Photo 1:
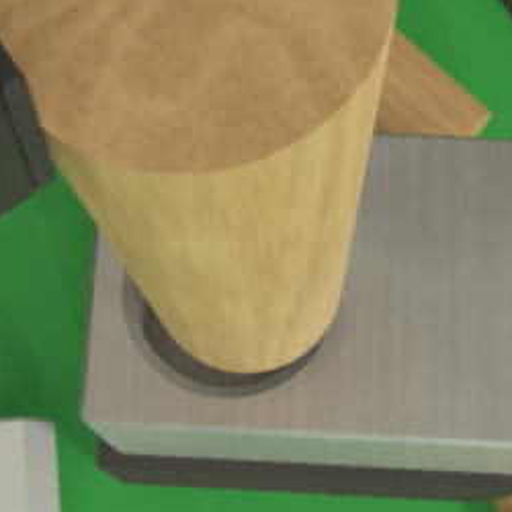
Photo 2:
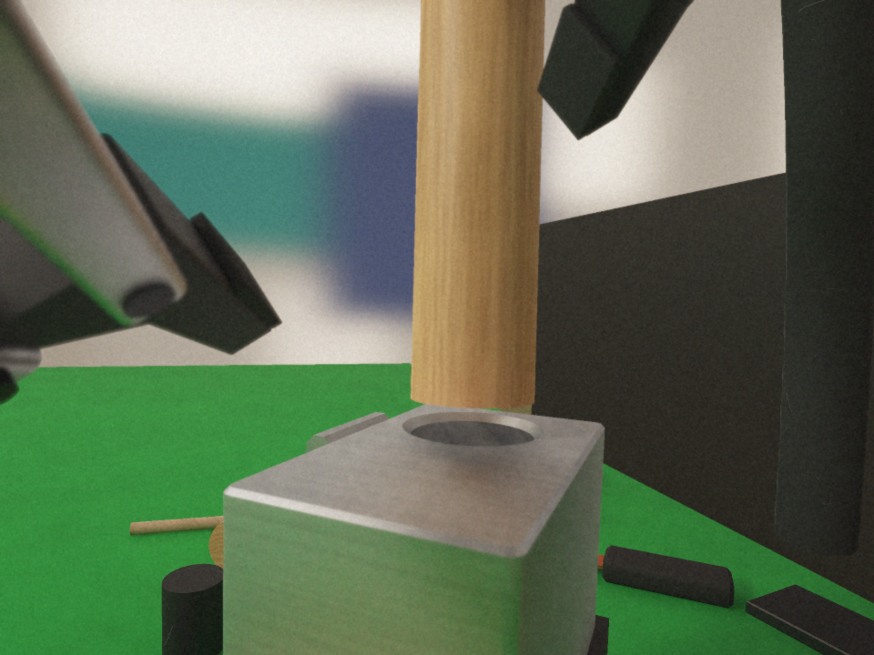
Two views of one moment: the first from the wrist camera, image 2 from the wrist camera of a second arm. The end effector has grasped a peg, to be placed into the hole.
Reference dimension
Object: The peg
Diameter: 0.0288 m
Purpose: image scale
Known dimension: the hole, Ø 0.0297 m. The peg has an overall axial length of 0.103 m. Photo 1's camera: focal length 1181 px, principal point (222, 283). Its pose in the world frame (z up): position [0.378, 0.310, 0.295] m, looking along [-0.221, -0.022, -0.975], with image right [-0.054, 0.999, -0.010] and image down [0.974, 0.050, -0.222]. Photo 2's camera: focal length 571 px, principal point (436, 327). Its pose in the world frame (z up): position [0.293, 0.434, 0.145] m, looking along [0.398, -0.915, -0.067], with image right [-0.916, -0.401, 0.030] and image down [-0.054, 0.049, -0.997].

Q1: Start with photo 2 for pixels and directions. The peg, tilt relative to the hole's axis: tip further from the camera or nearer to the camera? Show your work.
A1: If it were straight, the peg would be seen about 79° from end-on
It's seen about 82° from end-on
Its tail end leans 82 - 79 = 3° further from the camera, so its tip points nearer to the camera
Final answer: Nearer
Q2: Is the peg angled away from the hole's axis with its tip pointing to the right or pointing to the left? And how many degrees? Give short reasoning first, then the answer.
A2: Tip at (472, 399)
50 mm back along its center line: (477, 185)
If it were straight, that would be at (479, 182)
The difference has a component of 1.8 px to the left
At about 4.34 px/mm, that's 1.8 / 4.34 = 0.4 mm
Its tail end leans asin(0.4 / 50) = 0° that way
Final answer: 0°
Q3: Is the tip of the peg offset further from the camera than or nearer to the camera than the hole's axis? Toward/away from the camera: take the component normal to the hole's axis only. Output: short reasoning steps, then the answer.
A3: Photo 2: tip at (472, 399), hole at (472, 427)
Photo 1: tip at (246, 278), hole at (227, 292)
Let g be the gap along the axis, d the offset away from photo 2's camera, and s the offset to the right in photo 2
s ≈ -0.3 mm
In photo 2 it looks 6.5 mm out along the axis: 0.97 g + 0.24 d = 6.5
In photo 1 it looks 3.0 mm across the axis (right is positive): -0.97 d - 0.26 s = 3.0
Solving: g = 7.4 mm, d = -3.0 mm
Final answer: Nearer
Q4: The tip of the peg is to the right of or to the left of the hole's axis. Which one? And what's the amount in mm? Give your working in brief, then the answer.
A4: Tip at (472, 399), hole at (472, 427)
Gap along the axis ≈ 7.4 mm
Pushed straight in, it lands at (471, 430)
Its miss has a component of 1.2 px to the left
Scale that way ≈ 4.22 px/mm
Offset = 1.2 / 4.22 = 0.3 mm
Final answer: Left, 0.3 mm
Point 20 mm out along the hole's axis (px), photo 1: (226, 262)
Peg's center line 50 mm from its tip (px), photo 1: (228, 187)
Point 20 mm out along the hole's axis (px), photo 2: (475, 344)
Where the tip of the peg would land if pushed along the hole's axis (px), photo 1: (246, 289)
